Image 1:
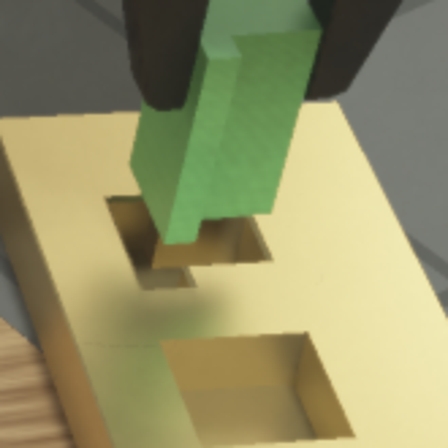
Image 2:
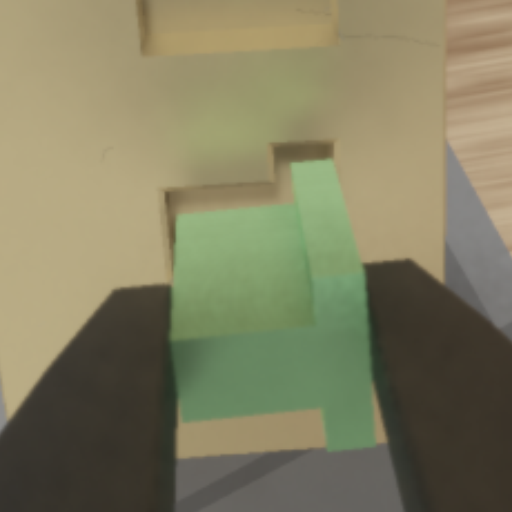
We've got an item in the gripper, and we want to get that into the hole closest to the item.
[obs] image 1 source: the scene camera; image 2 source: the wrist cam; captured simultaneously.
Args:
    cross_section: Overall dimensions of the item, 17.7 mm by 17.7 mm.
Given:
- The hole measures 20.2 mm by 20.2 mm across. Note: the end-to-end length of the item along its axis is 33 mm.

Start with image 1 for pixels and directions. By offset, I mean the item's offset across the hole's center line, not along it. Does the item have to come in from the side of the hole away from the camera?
No
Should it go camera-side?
No.
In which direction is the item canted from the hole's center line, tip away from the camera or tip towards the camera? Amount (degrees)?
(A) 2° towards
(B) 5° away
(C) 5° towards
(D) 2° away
D
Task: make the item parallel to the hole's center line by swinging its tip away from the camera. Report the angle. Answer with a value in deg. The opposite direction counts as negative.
-2
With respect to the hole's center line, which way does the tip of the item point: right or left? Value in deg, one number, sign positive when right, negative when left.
-1
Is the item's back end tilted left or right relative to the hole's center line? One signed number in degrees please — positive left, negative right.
-1
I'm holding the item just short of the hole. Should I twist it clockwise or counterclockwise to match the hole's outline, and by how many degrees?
Clockwise, 2 degrees.
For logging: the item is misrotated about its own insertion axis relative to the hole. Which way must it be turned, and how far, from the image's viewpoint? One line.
clockwise 2 degrees
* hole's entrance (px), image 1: x=192, y=238
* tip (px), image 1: x=204, y=199
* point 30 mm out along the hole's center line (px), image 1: x=231, y=73
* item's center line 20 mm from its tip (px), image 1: x=231, y=90
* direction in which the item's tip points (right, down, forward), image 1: [-0.05, 0.69, 0.73]
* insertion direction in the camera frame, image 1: [-0.05, 0.71, 0.71]
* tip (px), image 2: x=260, y=242
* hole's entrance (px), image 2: x=252, y=231
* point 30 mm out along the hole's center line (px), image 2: x=262, y=344
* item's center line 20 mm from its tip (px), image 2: x=267, y=314
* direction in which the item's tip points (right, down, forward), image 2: [-0.09, -0.43, 0.90]
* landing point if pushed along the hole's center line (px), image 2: x=257, y=211
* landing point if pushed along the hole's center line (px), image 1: x=192, y=249
